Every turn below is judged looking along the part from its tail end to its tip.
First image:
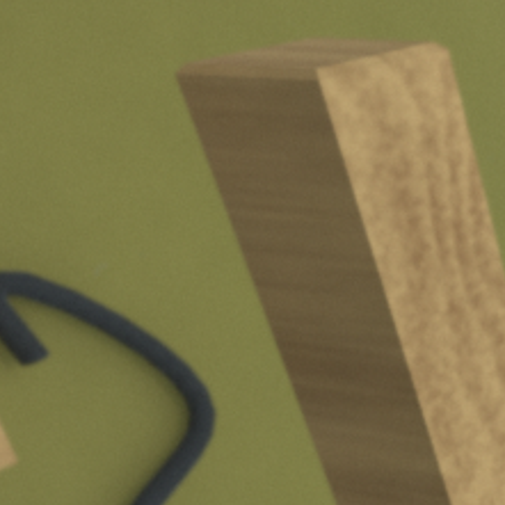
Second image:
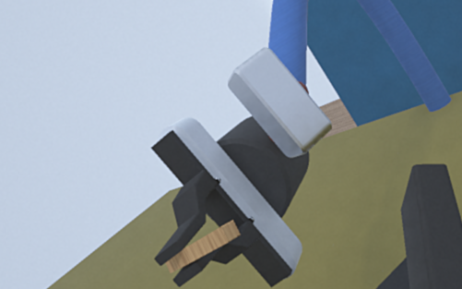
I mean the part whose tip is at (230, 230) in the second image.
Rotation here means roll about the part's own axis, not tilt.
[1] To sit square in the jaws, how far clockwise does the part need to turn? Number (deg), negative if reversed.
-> 16
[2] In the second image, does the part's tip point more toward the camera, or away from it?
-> toward
